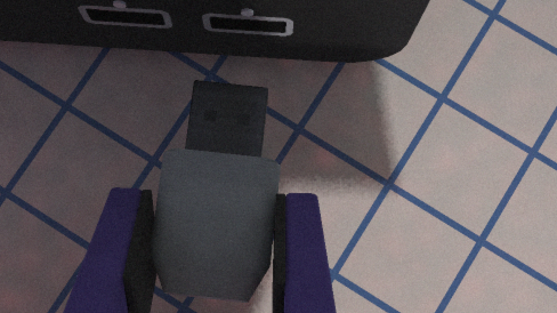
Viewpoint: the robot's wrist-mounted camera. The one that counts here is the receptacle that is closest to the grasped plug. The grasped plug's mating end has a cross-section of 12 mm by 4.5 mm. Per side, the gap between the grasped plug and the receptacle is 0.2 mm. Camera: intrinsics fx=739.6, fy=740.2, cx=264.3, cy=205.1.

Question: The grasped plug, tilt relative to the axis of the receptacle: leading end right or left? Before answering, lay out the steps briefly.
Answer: Leading end at (231, 87)
30 mm back along its center line: (209, 271)
If it were straight, that would be at (217, 272)
The difference has a component of 8.2 px left
At about 6.44 px/mm, that's 8.2 / 6.44 = 1.3 mm
Its tail end leans asin(1.3 / 30) = 2° that way, so its leading end points right
So: right
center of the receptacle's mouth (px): (248, 24)
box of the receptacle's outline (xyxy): [208, 16, 286, 33]
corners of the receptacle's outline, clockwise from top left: (208, 16), (286, 21), (285, 33), (211, 28)
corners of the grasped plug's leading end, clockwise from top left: (193, 79), (268, 87), (268, 96), (196, 88)
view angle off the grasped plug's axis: 71°
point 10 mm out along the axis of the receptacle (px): (243, 83)
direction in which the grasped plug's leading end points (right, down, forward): [0.11, -0.98, 0.18]
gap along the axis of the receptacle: 10.7 mm
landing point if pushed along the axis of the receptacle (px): (236, 25)
